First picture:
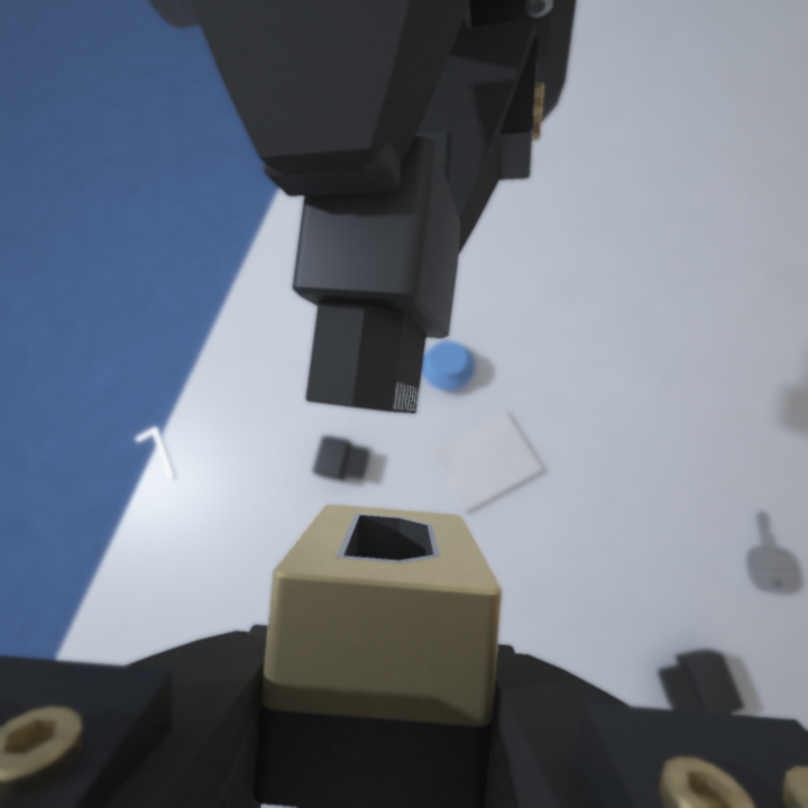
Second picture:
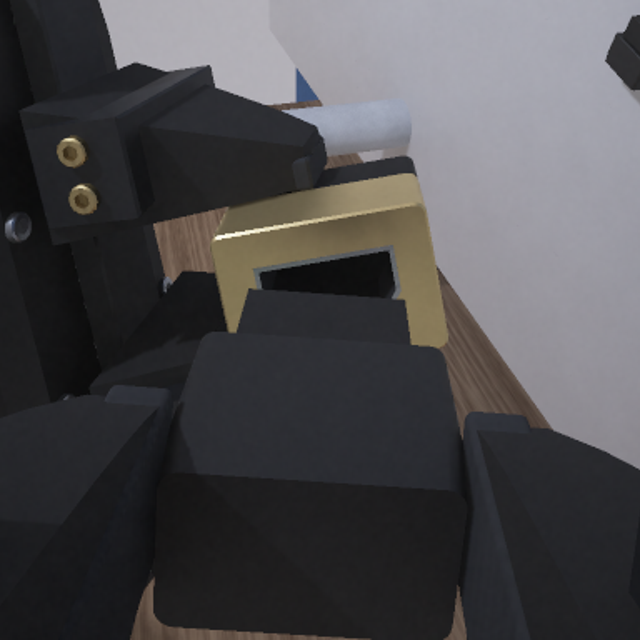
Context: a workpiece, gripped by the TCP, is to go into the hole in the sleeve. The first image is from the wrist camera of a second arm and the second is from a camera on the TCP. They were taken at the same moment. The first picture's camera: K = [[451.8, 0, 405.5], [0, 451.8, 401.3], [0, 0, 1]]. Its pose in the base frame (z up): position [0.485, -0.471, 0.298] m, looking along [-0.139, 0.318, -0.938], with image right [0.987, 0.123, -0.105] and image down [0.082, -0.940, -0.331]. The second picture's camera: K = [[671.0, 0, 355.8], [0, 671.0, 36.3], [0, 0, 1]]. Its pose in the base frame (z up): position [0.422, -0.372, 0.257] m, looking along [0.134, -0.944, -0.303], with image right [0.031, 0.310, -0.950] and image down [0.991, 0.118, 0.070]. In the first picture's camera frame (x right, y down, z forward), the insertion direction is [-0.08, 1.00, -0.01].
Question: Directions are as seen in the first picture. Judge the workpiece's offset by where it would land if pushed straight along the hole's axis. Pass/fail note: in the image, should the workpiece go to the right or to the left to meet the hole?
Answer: To the right
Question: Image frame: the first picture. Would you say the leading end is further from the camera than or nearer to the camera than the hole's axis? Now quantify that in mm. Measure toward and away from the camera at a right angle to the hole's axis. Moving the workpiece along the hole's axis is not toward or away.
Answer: Further, 1 mm
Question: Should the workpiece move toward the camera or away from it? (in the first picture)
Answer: toward
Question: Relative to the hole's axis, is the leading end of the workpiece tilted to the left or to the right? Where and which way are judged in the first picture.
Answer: Left
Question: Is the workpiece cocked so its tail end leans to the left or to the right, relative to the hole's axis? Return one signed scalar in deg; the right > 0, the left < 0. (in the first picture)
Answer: 2
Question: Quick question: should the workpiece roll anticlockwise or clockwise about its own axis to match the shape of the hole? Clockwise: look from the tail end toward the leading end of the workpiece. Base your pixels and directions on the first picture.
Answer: Anticlockwise
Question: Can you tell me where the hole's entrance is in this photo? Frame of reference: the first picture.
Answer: (391, 535)
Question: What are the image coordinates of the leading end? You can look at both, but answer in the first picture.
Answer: (370, 408)
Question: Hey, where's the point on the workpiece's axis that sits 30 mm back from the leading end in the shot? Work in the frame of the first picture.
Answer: (396, 203)
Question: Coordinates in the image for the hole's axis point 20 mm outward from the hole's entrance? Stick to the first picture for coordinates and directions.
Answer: (403, 395)
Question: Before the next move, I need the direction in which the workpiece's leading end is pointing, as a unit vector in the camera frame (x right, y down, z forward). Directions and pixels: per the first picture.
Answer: [-0.13, 0.99, -0.01]
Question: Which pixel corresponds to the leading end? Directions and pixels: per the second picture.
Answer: (324, 329)
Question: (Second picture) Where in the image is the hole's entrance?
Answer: (330, 293)
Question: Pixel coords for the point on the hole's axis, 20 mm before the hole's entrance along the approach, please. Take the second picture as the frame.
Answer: (324, 373)
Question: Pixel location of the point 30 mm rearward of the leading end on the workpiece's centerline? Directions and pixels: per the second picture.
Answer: (309, 539)
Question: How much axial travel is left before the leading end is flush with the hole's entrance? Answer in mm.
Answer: 18 mm
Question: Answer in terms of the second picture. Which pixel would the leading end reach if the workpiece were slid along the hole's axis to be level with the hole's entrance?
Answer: (329, 266)
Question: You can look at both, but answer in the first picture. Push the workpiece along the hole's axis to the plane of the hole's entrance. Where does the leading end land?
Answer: (359, 531)
